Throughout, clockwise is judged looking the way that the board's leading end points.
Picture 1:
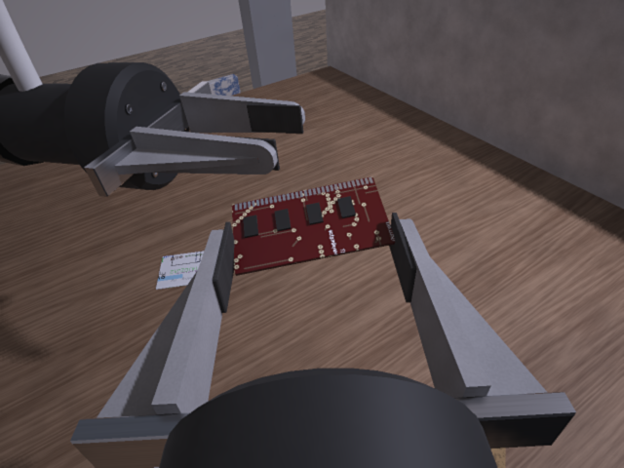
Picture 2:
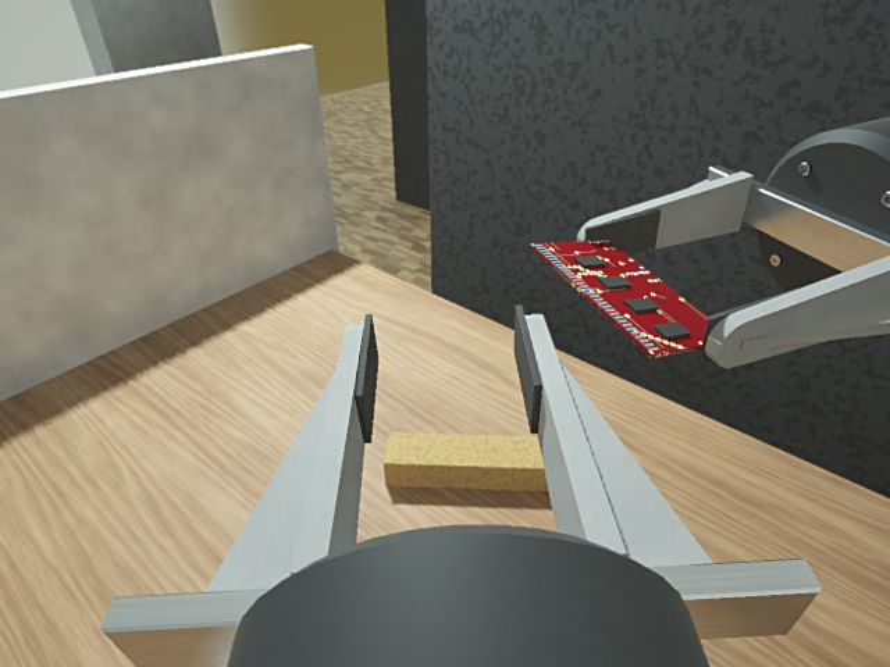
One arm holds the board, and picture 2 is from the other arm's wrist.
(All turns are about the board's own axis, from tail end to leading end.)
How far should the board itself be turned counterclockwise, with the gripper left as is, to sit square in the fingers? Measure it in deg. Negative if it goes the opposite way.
-5
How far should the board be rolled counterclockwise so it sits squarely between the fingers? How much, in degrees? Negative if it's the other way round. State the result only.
-5
